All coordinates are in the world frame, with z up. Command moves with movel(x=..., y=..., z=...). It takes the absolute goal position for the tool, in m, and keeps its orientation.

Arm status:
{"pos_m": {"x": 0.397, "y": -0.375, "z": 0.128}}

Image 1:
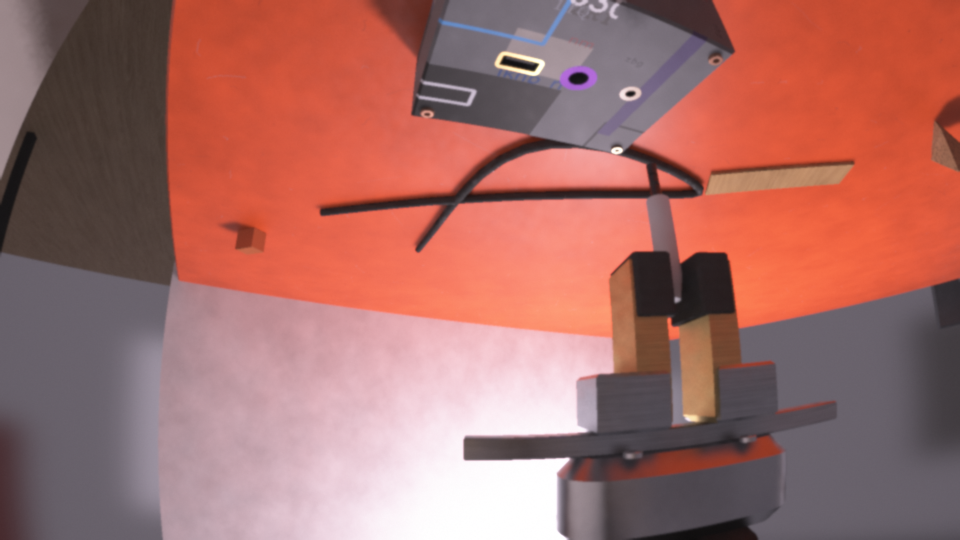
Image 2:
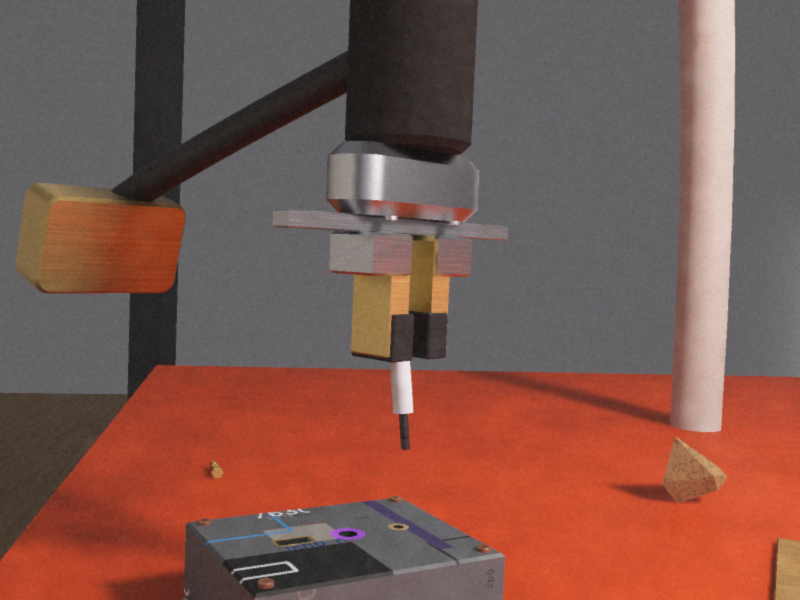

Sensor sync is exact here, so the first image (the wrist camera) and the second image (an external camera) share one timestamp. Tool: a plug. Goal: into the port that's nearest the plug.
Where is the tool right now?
{"x": 0.397, "y": -0.375, "z": 0.128}
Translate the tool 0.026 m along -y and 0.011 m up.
movel(x=0.397, y=-0.401, z=0.139)
